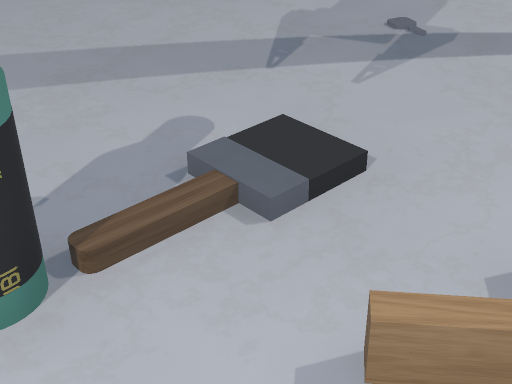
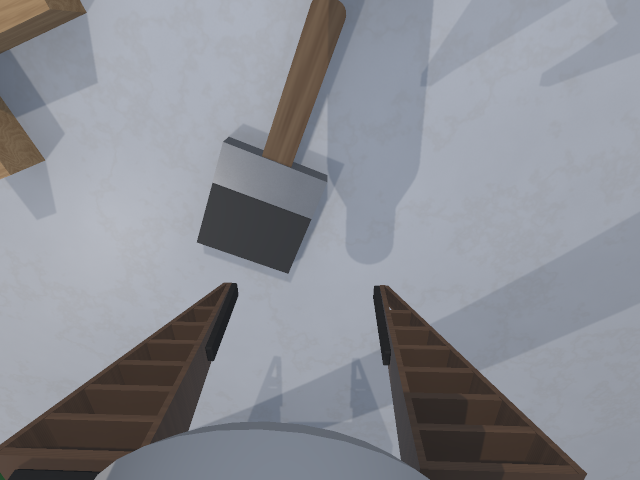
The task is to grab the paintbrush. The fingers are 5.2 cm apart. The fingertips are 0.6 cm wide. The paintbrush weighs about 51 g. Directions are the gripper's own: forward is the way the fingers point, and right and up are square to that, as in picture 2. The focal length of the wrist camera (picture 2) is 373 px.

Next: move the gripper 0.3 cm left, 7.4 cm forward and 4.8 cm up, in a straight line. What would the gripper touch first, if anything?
Nothing
